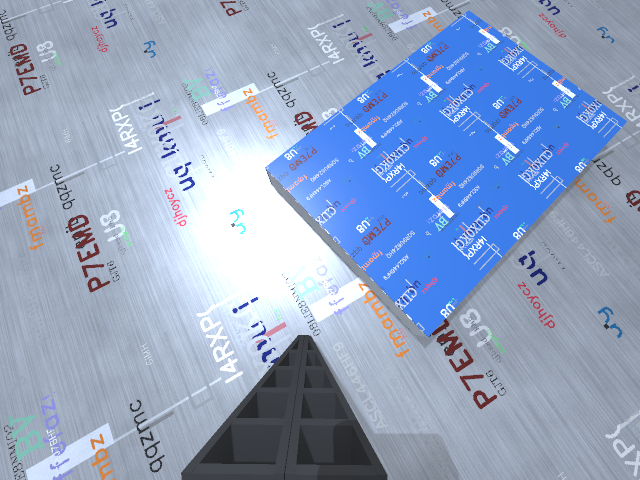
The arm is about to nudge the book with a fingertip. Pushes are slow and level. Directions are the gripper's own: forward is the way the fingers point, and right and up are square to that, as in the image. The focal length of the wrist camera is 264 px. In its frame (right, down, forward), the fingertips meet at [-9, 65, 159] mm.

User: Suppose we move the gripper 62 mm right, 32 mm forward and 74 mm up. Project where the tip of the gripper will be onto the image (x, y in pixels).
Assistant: [399, 222]

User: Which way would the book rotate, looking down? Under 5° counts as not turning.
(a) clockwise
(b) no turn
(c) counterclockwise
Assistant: b

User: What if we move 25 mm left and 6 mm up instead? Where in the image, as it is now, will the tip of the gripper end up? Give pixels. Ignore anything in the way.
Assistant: [261, 338]
